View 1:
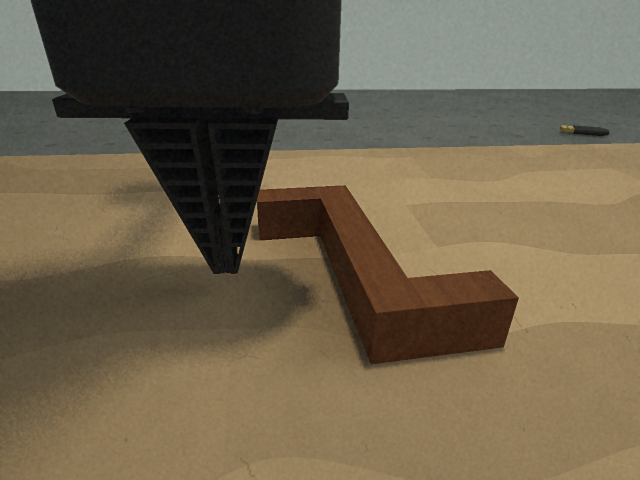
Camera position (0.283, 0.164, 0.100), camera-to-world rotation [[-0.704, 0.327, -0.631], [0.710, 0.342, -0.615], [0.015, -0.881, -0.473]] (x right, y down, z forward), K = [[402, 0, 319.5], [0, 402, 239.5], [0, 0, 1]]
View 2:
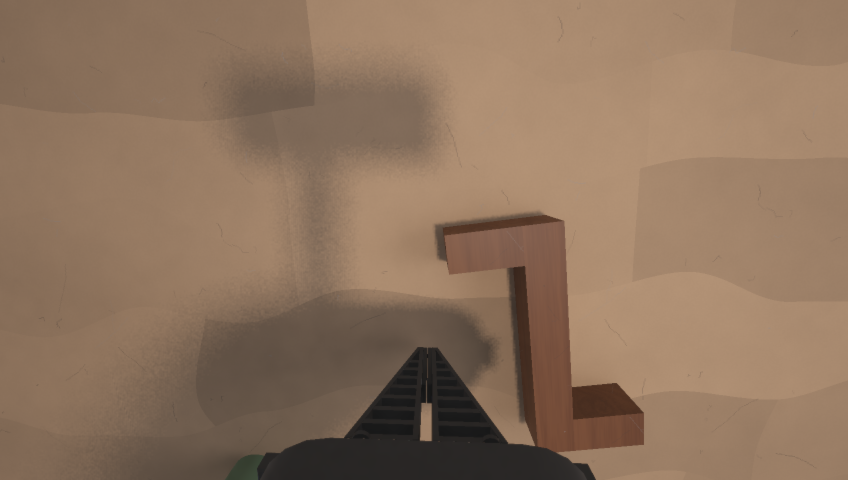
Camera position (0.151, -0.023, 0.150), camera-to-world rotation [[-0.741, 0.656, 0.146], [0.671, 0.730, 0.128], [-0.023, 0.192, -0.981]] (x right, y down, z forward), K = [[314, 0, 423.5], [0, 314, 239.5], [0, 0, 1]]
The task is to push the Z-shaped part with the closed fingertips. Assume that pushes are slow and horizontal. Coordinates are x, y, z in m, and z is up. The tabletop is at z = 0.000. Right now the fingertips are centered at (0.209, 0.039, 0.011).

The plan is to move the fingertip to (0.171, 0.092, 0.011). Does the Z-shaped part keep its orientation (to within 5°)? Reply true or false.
false
